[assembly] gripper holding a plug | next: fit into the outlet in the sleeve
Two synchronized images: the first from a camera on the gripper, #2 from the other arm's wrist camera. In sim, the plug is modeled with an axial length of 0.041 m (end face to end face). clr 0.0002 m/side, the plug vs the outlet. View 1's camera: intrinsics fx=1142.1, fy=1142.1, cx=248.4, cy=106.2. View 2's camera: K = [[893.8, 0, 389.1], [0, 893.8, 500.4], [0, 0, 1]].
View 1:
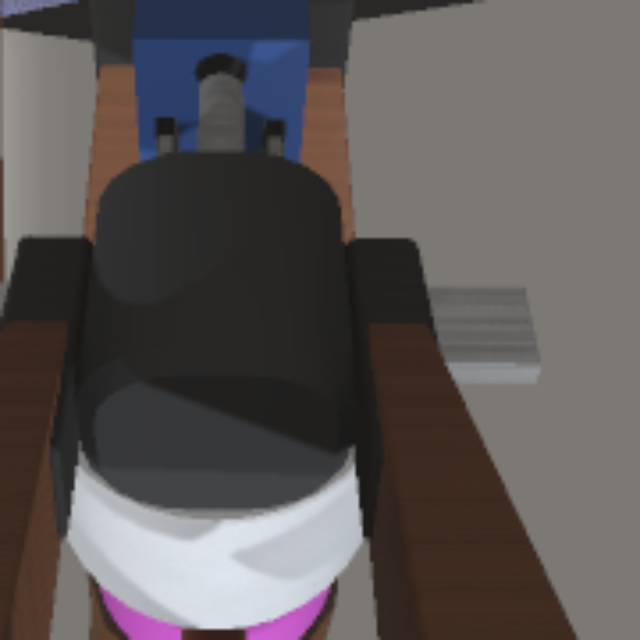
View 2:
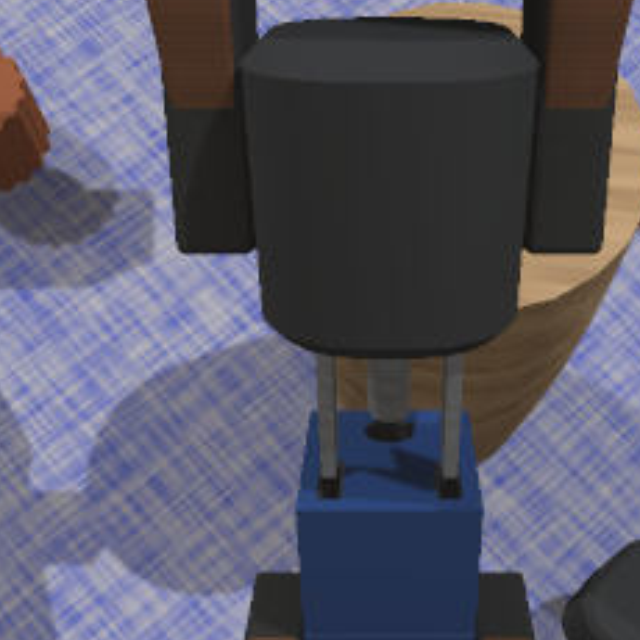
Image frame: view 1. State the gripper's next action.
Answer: It's lined up and straight, so push it straight in.
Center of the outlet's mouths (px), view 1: (220, 109)
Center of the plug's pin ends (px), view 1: (220, 122)
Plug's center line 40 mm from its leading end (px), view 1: (216, 440)
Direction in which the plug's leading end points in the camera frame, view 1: [-0.01, -0.71, 0.70]
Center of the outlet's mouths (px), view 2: (389, 455)
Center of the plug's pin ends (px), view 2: (389, 440)
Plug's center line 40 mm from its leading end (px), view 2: (389, 42)
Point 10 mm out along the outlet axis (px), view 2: (389, 376)
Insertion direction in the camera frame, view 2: [0.00, 0.83, 0.56]
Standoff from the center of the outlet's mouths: 2.0 mm
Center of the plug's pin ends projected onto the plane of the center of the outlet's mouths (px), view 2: (389, 455)
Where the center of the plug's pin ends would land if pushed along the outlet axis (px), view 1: (220, 109)
